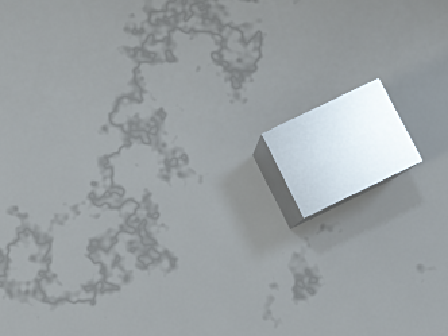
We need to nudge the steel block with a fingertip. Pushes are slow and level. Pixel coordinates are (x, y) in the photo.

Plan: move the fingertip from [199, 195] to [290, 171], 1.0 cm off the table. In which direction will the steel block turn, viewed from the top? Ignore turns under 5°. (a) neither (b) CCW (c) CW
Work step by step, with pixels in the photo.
In the photo, it goes mostly right.
The center of mass is at [332, 157]. Projected to the push's height, it's at [329, 160].
The push's line passes through the center of mass.
Pushing right, through the center of mass, slides it with almost no turn.
Answer: a
